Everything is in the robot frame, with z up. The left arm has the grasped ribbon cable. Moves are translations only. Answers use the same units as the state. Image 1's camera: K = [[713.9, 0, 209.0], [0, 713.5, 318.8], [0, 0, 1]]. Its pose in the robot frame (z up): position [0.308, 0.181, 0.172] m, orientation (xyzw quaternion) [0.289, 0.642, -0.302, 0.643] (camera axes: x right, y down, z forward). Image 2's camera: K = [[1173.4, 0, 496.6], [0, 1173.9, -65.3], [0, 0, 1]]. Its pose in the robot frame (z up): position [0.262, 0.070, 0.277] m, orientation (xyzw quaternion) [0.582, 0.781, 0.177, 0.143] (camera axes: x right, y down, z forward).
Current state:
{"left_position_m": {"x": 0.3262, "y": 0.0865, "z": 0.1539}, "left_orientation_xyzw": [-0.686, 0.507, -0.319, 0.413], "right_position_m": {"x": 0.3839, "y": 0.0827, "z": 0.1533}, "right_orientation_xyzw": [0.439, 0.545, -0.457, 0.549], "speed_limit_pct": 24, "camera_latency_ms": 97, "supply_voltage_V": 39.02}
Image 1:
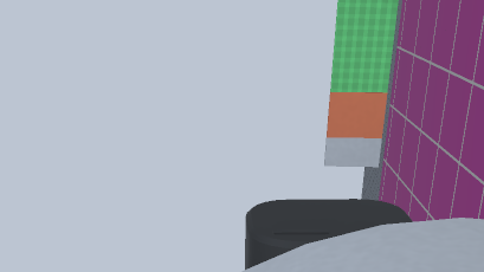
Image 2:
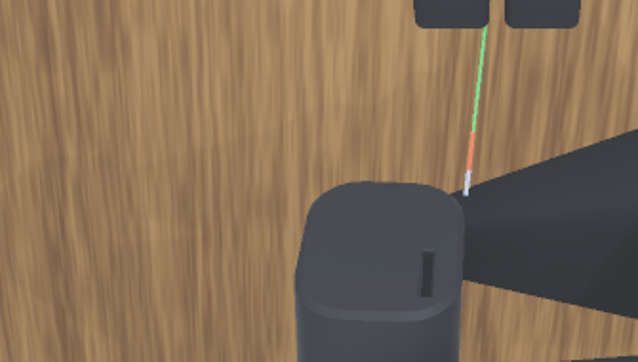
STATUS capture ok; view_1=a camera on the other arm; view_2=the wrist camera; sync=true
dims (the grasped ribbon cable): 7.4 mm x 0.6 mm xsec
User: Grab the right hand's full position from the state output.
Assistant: {"x": 0.3839, "y": 0.0827, "z": 0.1533}
